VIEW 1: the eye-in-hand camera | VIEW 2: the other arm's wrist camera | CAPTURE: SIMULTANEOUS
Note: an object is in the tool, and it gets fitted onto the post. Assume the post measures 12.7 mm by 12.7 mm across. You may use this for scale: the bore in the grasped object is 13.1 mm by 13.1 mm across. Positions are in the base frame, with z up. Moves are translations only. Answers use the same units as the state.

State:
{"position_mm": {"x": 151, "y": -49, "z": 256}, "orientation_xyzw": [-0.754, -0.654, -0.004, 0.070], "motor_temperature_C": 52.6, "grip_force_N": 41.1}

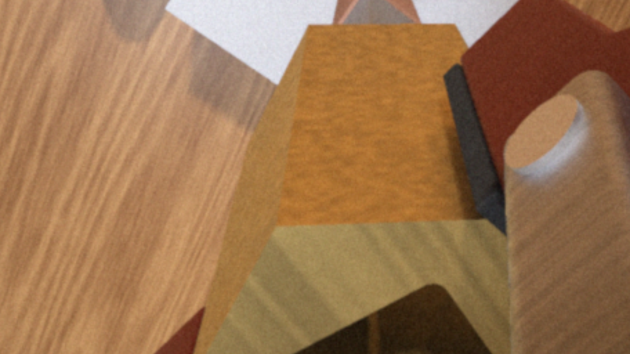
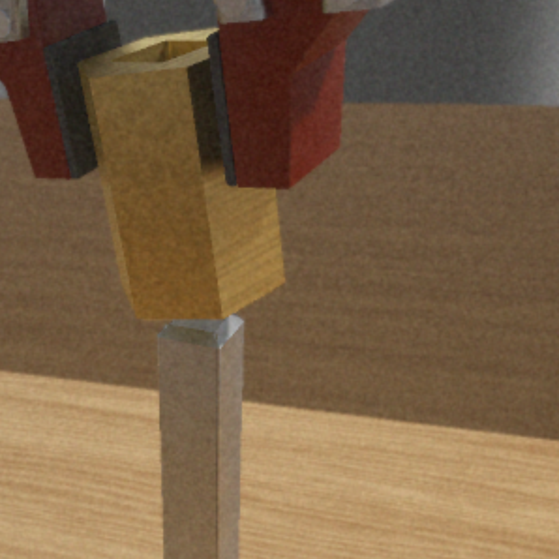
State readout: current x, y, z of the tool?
{"x": 151, "y": -49, "z": 256}

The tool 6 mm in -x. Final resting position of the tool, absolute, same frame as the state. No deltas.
{"x": 145, "y": -49, "z": 256}
